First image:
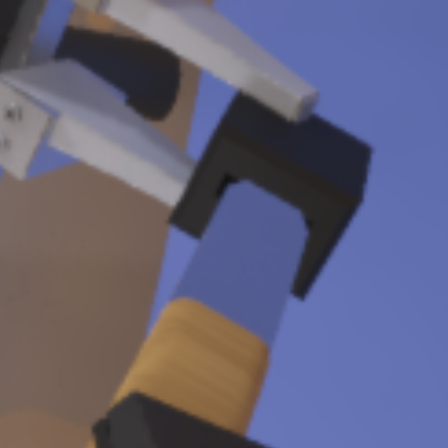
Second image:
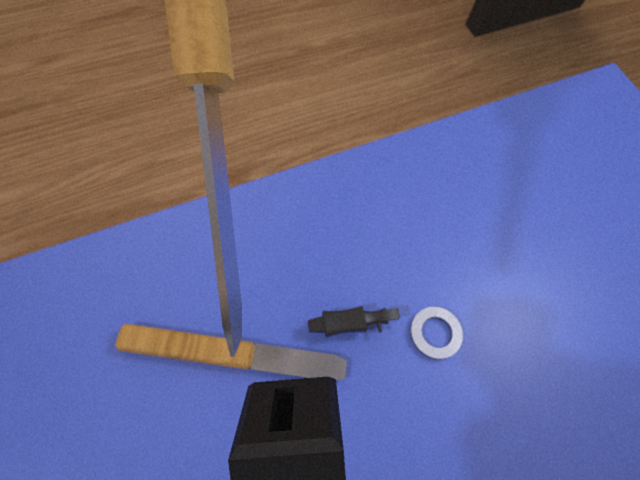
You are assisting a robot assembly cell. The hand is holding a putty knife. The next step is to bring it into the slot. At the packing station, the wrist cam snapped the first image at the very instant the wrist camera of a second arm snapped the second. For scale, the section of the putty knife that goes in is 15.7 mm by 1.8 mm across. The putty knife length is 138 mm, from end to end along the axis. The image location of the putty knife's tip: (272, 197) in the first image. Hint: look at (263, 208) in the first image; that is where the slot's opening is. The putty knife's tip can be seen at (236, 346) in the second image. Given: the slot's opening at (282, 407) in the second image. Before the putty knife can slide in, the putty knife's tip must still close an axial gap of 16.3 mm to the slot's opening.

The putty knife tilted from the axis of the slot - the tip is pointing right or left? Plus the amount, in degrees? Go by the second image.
Left, 0.1°

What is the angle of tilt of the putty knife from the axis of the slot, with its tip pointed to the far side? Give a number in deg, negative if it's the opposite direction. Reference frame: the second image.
-0.1
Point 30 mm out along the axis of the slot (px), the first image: (238, 270)
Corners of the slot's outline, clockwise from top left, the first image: (226, 172), (313, 222), (300, 244), (214, 195)
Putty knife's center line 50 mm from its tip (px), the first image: (222, 320)
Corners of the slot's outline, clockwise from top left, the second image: (274, 388), (294, 386), (291, 430), (268, 432)
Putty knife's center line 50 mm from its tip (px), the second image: (211, 123)
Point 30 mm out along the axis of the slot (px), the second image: (270, 285)
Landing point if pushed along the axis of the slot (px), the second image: (244, 411)
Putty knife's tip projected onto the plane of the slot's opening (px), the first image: (283, 167)
